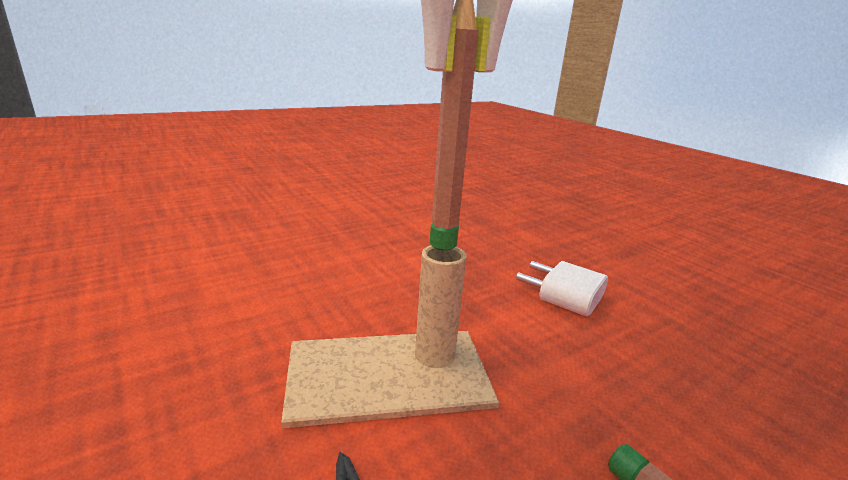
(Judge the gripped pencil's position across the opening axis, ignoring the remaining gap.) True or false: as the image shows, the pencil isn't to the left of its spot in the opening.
False
